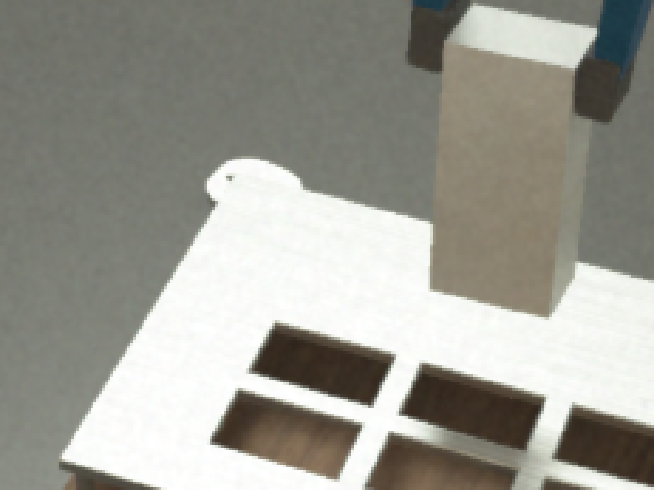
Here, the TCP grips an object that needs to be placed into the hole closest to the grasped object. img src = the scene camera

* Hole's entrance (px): (472, 405)
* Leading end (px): (501, 283)
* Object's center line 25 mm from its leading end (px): (508, 202)
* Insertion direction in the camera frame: [-0.06, 0.77, 0.64]
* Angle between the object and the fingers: 6°
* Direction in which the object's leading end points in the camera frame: [0.00, 0.82, 0.57]
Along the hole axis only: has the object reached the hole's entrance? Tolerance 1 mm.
No
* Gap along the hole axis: 35.9 mm
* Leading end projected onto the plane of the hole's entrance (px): (482, 387)
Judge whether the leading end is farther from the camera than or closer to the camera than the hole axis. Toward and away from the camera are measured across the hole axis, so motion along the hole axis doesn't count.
Farther
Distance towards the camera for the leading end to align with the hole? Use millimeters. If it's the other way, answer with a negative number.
8.1
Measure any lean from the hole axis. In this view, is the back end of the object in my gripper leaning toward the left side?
Yes
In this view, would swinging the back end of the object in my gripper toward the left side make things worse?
Yes
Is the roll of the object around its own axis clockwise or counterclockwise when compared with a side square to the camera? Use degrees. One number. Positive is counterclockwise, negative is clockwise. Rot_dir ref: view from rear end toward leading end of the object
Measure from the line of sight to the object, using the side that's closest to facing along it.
-16
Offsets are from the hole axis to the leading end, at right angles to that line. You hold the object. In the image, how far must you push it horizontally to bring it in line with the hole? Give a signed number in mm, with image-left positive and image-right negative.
+1.7 mm
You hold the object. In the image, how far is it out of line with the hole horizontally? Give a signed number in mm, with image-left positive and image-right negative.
-1.7 mm
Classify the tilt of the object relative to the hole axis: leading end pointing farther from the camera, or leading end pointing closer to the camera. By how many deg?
4° closer
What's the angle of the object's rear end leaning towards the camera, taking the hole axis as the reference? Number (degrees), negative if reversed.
-4
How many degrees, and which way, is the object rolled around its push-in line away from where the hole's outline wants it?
5° clockwise.
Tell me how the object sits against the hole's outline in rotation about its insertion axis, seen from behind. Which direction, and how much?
Clockwise, 5 degrees
